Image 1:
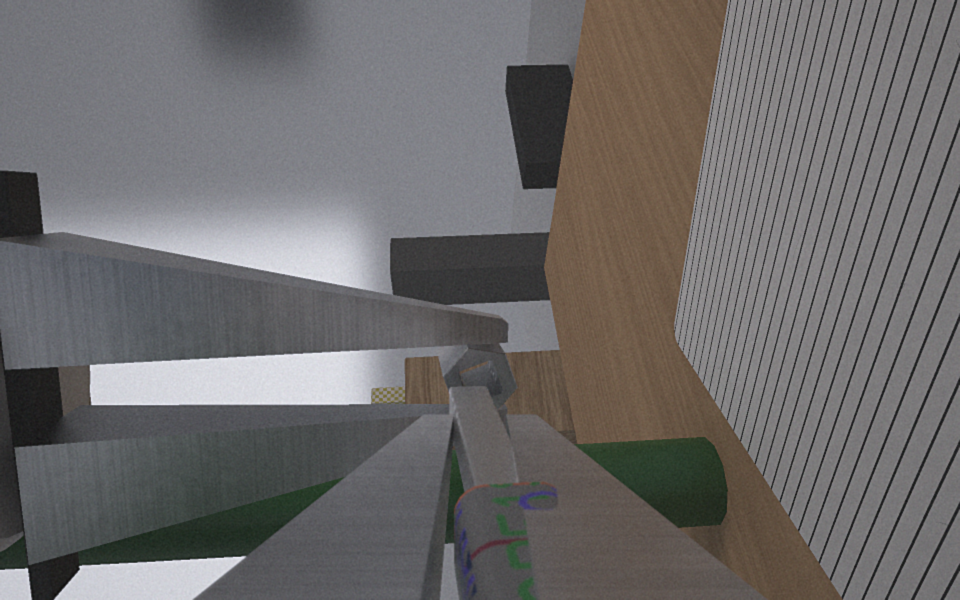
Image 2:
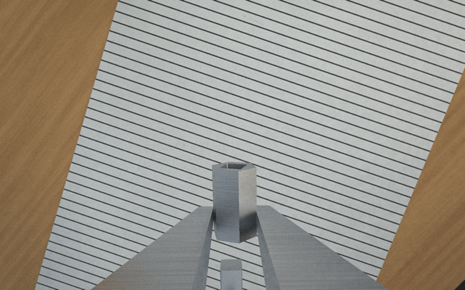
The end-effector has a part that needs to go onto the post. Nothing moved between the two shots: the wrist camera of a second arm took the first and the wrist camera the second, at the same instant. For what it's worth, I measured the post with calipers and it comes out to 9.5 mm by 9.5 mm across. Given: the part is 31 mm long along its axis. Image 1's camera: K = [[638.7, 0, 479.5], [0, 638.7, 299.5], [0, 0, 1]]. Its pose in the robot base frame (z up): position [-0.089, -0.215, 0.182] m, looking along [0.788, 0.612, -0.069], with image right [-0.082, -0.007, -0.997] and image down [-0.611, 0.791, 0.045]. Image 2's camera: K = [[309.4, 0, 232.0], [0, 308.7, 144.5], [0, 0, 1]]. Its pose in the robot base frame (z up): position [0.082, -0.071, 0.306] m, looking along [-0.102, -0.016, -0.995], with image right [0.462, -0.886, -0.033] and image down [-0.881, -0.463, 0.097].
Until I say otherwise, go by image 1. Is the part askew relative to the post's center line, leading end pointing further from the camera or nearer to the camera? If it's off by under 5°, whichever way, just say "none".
none
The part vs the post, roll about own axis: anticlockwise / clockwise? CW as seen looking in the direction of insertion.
clockwise
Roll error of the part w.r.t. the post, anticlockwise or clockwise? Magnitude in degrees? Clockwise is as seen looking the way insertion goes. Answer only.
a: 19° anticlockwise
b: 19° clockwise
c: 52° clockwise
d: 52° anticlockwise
b
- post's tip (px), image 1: (468, 404)
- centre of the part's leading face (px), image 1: (480, 382)
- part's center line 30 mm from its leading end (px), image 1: (469, 355)
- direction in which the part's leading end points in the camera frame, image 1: [0.12, 0.16, -0.98]
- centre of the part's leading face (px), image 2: (234, 233)
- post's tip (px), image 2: (231, 264)
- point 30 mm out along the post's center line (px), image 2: (229, 199)
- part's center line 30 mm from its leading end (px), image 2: (233, 168)
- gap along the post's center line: 12.5 mm
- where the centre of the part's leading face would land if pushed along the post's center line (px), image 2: (235, 259)
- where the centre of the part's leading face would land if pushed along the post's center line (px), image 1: (486, 396)
